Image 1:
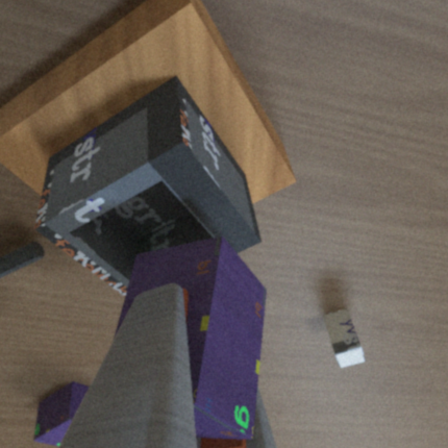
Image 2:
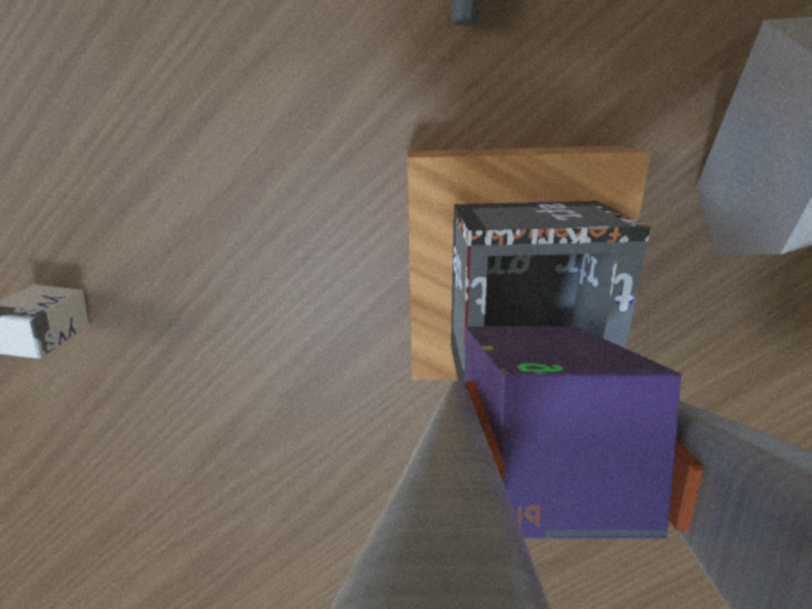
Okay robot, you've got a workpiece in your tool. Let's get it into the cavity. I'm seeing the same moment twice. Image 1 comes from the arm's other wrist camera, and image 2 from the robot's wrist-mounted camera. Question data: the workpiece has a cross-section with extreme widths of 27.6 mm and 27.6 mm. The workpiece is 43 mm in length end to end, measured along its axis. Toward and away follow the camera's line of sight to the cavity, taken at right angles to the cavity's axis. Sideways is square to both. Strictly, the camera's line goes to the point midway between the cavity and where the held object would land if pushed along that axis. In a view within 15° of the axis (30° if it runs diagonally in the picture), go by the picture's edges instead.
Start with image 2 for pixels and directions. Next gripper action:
Tilt the workpiece's tail end 8° to the left and 14° away from the viewer, pivoting on its tip. Shift the workpiece 14.0 mm to the right and 6.3 mm toward the viewer. Then push it straight in.
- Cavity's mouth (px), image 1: [148, 240]
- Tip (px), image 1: [203, 271]
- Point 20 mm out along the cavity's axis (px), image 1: [149, 293]
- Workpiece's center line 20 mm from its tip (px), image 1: [191, 335]
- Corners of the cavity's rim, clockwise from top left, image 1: [68, 232], [161, 180], [222, 247], [138, 287]
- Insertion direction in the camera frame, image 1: [-0.10, -0.76, 0.64]
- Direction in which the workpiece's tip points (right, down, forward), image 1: [0.15, -0.84, 0.52]
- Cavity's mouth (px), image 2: [546, 313]
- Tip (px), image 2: [519, 380]
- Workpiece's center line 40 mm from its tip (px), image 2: [580, 451]
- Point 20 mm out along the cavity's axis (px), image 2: [572, 351]
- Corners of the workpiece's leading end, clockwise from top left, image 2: [465, 326], [576, 326], [571, 432], [463, 432]
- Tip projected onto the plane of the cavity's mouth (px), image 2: [508, 355]
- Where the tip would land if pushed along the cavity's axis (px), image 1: [199, 240]
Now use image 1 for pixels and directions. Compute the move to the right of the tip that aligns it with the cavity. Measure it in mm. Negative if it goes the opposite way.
-15.3
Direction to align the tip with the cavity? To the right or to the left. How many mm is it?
Left, 15.3 mm
